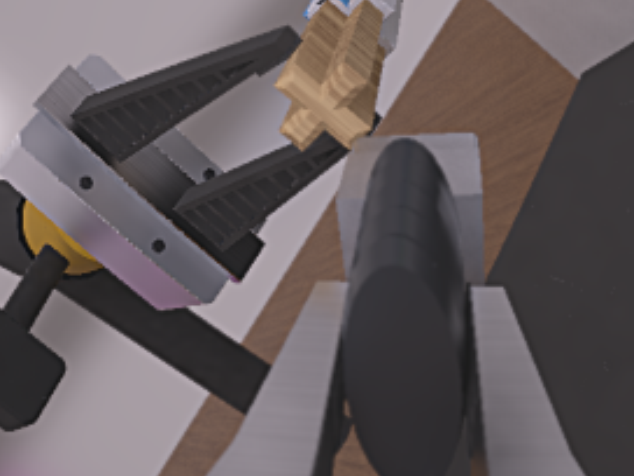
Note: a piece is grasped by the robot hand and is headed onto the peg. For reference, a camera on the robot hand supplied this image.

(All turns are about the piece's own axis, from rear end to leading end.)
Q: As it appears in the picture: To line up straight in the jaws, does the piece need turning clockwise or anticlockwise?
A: clockwise

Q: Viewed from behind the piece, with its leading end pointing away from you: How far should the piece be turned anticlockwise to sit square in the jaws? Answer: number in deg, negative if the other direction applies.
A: -5.3

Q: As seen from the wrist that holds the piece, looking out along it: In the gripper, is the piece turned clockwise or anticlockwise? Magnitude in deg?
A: anticlockwise, 5.3°
